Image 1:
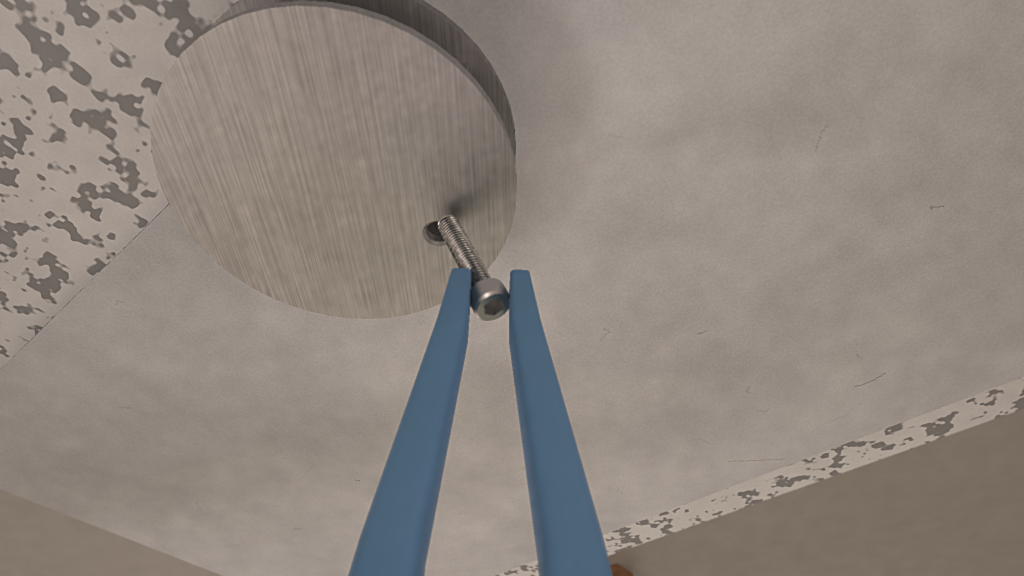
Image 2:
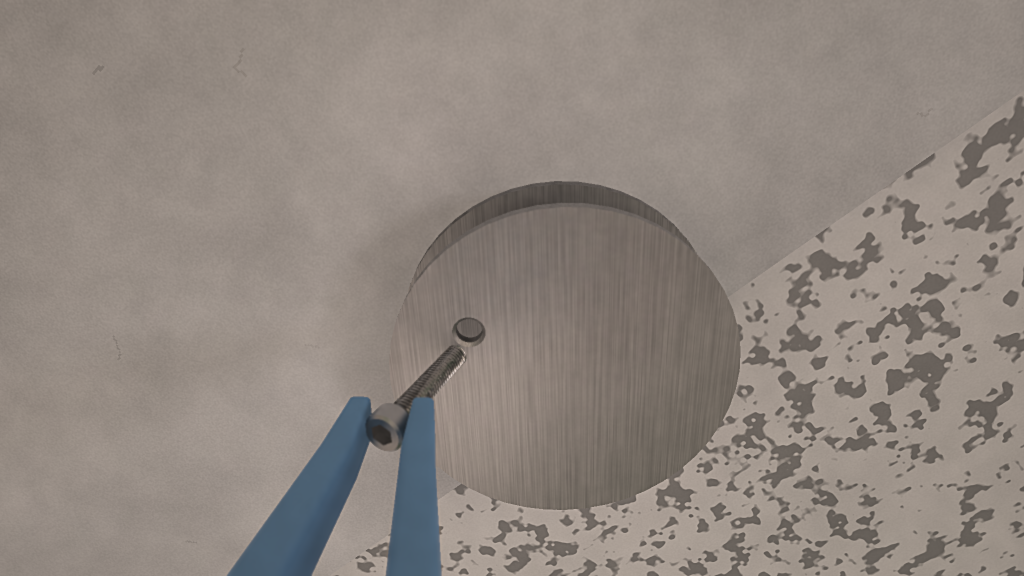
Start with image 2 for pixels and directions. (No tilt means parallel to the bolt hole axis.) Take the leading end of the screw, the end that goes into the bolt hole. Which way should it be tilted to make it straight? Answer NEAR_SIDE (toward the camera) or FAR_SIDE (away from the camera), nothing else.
FAR_SIDE
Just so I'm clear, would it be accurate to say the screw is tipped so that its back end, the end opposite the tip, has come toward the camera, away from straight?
No
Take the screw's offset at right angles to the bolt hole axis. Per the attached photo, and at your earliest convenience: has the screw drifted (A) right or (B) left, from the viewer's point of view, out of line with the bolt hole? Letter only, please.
B
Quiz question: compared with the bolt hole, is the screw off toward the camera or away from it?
Away from it
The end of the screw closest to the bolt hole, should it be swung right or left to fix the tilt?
It should be swung left.
